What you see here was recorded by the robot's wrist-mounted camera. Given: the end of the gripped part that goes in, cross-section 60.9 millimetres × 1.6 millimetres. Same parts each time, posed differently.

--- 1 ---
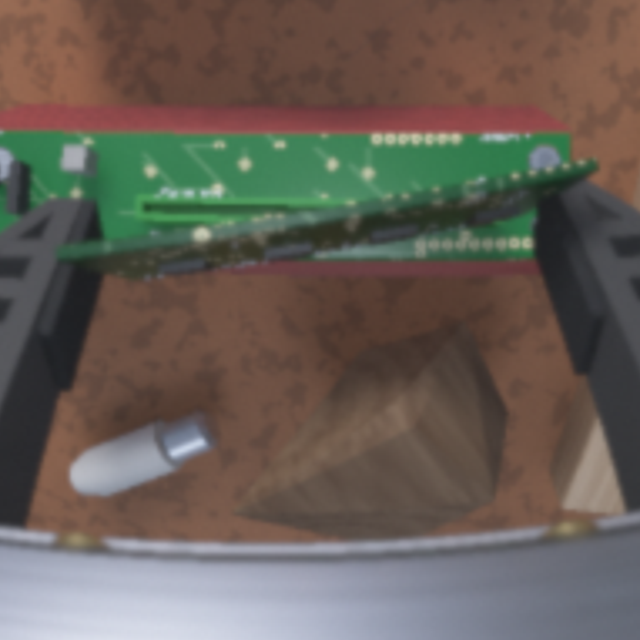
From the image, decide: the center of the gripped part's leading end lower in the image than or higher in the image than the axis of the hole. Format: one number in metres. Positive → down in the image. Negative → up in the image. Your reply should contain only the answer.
0.0069
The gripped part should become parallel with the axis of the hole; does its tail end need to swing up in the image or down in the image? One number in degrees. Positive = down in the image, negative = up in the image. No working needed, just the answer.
2
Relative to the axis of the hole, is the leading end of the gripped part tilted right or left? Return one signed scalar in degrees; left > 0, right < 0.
3
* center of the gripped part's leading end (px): [328, 247]

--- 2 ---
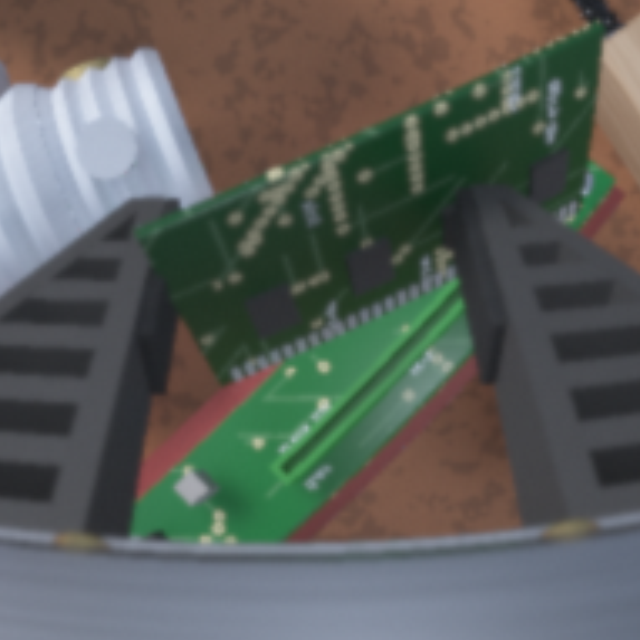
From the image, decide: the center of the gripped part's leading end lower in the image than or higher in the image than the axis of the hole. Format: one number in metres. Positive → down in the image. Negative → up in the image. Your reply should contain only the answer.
-0.0044
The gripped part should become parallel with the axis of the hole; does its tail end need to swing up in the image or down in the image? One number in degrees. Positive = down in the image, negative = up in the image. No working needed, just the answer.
20
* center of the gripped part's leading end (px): [409, 297]

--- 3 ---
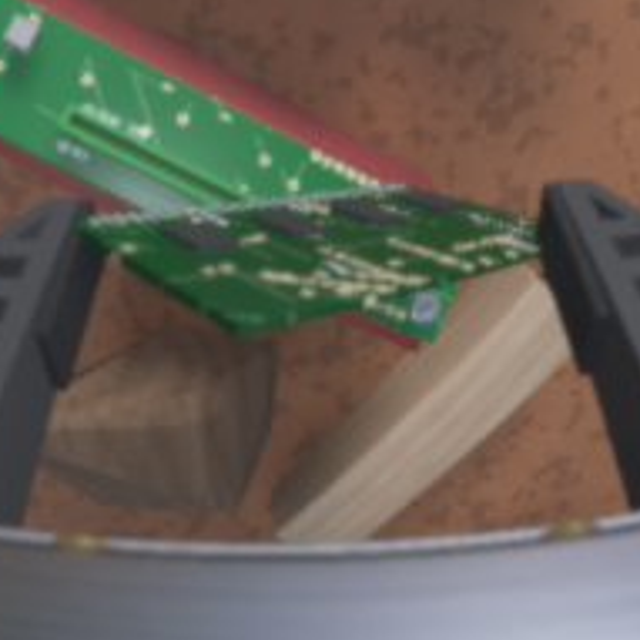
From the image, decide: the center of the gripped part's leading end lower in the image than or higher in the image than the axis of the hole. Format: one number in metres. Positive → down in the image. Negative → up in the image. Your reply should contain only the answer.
0.0001
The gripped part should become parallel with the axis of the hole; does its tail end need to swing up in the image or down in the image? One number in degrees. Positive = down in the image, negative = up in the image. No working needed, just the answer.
-12
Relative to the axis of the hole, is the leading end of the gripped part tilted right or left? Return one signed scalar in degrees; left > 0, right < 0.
24
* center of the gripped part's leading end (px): [257, 205]

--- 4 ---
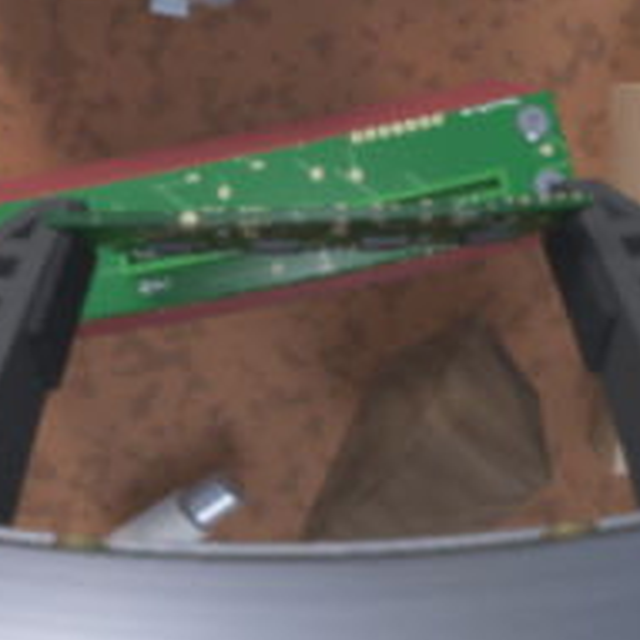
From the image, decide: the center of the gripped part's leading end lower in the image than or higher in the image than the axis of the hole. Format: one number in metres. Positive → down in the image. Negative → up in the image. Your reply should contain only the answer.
0.0042
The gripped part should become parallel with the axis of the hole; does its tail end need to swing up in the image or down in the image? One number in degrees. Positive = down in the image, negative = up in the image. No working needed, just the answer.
0
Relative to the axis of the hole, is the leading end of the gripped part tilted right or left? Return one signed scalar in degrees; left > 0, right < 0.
0
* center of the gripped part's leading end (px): [319, 247]

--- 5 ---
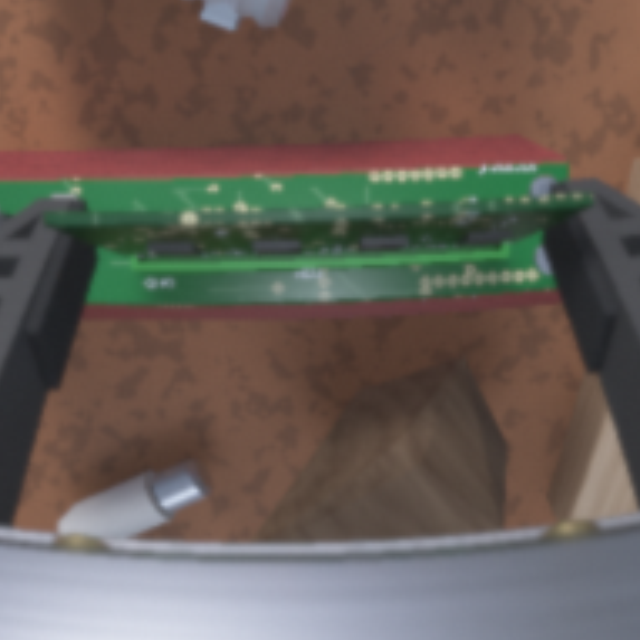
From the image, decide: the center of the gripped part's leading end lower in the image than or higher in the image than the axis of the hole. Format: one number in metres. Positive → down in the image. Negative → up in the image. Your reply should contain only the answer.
0.0000
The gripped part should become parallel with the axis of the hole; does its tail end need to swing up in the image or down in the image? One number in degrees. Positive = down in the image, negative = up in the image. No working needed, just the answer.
0
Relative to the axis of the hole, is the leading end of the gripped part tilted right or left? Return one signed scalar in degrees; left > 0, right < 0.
0
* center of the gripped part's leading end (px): [319, 247]

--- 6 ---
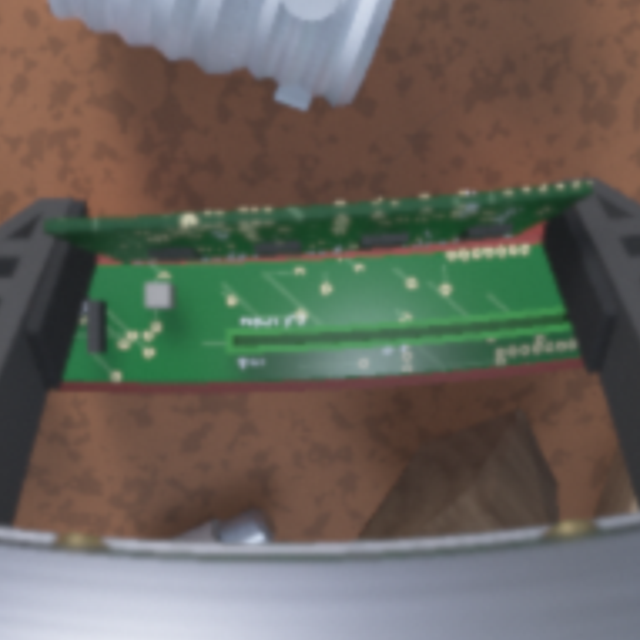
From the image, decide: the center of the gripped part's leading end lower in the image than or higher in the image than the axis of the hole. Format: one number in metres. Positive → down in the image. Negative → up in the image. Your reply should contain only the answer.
-0.0132
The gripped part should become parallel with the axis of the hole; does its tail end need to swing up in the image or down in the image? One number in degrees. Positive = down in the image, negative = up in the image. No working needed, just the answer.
0
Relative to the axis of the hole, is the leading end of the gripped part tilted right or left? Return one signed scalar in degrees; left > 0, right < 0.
0
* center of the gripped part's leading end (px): [319, 249]

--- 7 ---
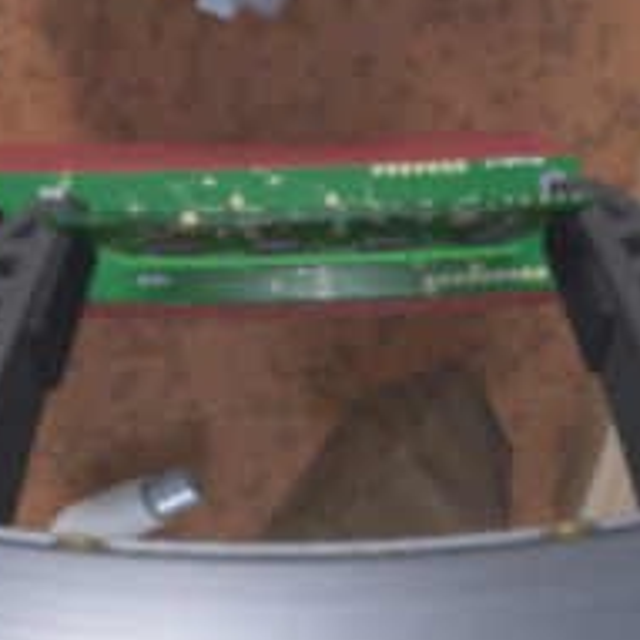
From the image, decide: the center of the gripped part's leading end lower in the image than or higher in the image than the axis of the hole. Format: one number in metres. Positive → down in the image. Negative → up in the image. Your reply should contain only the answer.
0.0001
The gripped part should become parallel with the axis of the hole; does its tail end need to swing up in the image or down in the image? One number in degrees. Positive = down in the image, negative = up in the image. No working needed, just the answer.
0
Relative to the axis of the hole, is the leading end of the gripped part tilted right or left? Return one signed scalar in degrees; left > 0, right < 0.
0
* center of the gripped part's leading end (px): [319, 247]

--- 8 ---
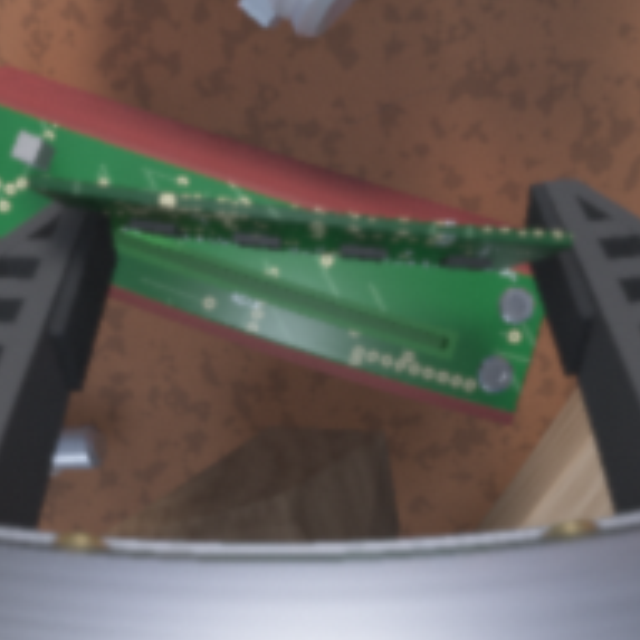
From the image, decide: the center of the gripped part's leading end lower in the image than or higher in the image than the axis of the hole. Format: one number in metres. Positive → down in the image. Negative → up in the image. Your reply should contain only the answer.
-0.0056
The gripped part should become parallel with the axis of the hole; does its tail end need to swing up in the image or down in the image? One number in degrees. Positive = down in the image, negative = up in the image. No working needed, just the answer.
0
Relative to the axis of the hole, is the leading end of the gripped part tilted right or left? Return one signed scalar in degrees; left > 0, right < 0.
0
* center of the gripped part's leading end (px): [303, 248]
